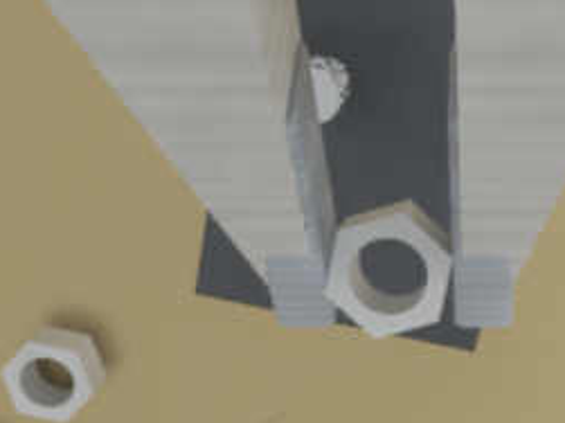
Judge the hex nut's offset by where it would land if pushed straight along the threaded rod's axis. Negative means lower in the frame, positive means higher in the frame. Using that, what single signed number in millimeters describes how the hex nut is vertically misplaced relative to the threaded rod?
-13.6 mm

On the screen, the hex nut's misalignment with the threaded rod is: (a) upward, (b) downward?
(b) downward

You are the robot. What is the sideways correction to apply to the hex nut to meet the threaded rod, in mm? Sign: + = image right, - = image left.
-13.4 mm

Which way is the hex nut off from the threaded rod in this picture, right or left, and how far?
Right, 13.4 mm
